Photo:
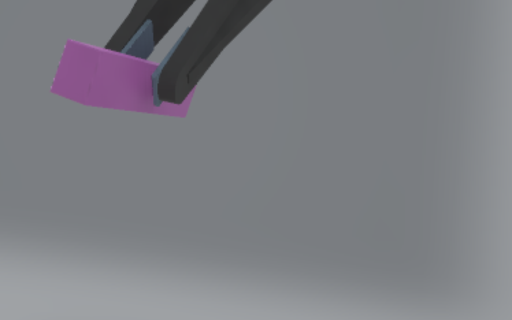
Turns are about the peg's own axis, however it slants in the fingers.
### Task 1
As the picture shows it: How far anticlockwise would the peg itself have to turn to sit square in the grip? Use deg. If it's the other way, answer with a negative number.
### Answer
7.7

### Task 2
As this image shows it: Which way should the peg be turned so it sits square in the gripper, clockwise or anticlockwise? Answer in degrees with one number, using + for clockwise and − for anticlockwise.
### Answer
-7.7

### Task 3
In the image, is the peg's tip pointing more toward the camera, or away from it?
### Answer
toward

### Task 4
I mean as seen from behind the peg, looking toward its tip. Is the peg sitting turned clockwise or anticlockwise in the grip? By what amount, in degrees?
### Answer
7.7 degrees anticlockwise
